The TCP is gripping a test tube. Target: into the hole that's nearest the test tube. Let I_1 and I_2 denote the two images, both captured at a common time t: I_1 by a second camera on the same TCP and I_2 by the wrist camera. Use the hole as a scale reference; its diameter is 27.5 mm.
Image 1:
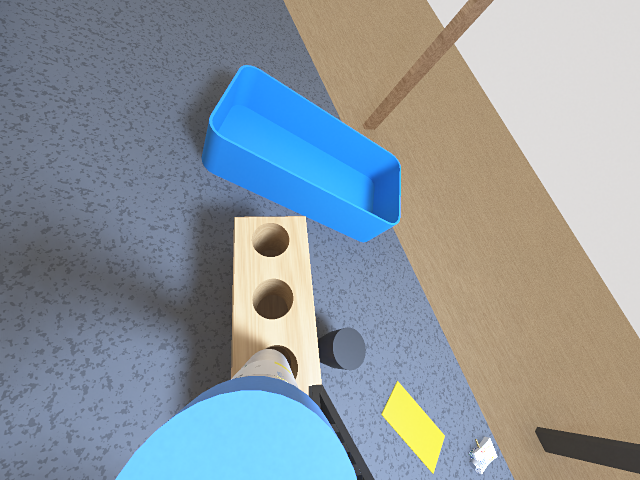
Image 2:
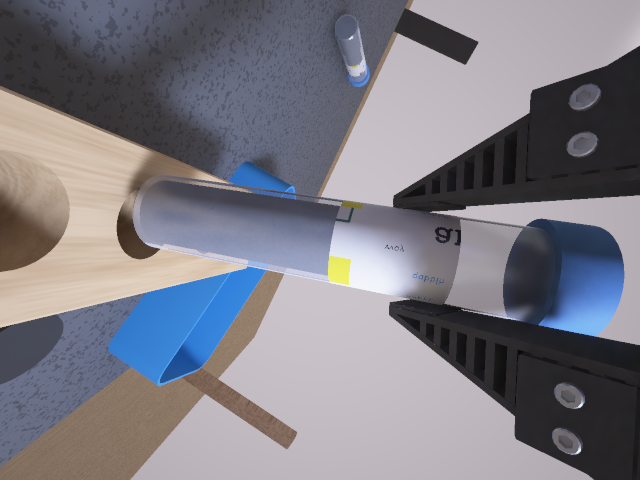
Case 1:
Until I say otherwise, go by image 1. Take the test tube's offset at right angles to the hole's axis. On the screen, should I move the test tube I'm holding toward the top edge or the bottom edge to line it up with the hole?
top
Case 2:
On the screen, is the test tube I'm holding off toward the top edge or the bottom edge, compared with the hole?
bottom
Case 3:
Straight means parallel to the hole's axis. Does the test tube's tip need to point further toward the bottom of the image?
Yes
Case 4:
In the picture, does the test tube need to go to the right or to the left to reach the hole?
It needs to go to the right.
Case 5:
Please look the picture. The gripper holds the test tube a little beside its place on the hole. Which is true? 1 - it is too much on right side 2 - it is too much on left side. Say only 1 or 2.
2
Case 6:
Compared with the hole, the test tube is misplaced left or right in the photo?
Left
